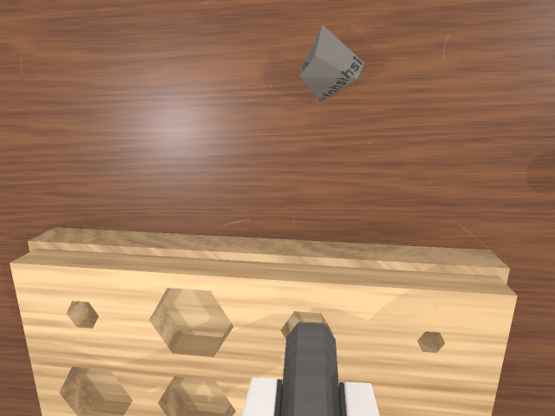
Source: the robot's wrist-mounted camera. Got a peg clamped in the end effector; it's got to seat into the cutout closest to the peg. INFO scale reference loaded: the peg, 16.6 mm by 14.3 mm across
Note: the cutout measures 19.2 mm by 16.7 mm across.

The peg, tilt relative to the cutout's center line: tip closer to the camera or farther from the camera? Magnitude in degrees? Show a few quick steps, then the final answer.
Tip at x=310, y=338
20 mm back along its center line: x=310, y=391
If it were straight, that would be at x=308, y=381
The difference has a component of 10.3 px farther from the camera
At about 2.85 px/mm, that's 10.3 / 2.85 = 3.6 mm
Its rear end leans asin(3.6 / 20) = 10° that way, so its tip points closer to the camera
Final answer: Closer, 10 deg
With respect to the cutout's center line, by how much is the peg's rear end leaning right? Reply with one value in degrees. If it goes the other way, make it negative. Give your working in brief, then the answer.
Tip at x=310, y=338
20 mm back along its center line: x=310, y=391
If it were straight, that would be at x=308, y=381
The difference has a component of 2.5 px right
At about 3.5 px/mm, that's 2.5 / 3.5 = 0.7 mm
Its rear end leans asin(0.7 / 20) = 2° that way, so its tip points left
Final answer: 2
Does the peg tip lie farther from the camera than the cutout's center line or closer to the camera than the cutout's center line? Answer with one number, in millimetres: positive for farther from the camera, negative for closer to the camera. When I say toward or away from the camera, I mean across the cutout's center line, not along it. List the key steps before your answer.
Tip at x=310, y=338, cutout at x=306, y=332
Gap along the axis ≈ 8.2 mm
Pushed straight in, it lands at x=311, y=324
Its miss has a component of 8.5 px closer to the camera
Scale that way ≈ 2.41 px/mm
Offset = 8.5 / 2.41 = 3.5 mm
Final answer: -3.5
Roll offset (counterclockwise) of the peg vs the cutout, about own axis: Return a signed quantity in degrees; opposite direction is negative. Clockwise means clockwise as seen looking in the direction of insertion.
2
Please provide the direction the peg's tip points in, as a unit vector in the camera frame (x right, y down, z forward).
[0.08, -0.45, 0.89]
